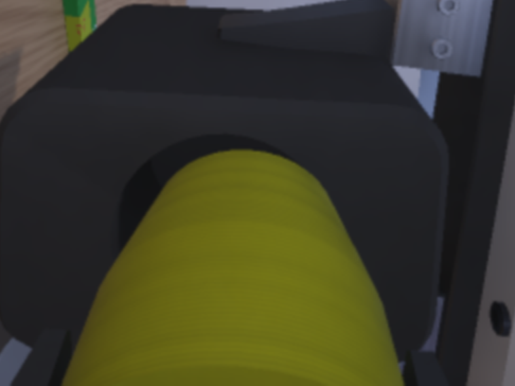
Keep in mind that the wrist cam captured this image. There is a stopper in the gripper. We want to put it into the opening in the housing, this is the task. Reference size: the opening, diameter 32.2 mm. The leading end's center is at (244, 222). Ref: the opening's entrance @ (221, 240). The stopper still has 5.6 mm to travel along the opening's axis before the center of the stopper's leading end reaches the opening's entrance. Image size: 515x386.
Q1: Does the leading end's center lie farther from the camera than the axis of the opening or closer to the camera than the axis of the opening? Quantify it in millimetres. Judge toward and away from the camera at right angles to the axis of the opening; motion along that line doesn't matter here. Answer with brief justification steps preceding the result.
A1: Leading end at (244, 222), opening at (221, 240)
Gap along the axis ≈ 5.6 mm
Pushed straight in, it lands at (245, 199)
Its miss has a component of 43.2 px closer to the camera
Scale that way ≈ 6.59 px/mm
Offset = 43.2 / 6.59 = 6.6 mm
So: 6.6 mm closer
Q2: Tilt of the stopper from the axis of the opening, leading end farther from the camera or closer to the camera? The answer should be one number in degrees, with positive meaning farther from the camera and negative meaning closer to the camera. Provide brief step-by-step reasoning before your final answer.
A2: If it were straight, the stopper would be seen about 33° from end-on
It's seen about 47° from end-on
Its rear end leans 47 - 33 = 14° farther from the camera, so its leading end points closer to the camera
So: -14
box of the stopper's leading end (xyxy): [156, 150, 334, 288]
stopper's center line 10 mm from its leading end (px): (240, 294)
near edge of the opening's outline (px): (228, 134)
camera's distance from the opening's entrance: 9.1 cm
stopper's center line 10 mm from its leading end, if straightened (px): (242, 276)
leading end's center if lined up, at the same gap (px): (218, 267)
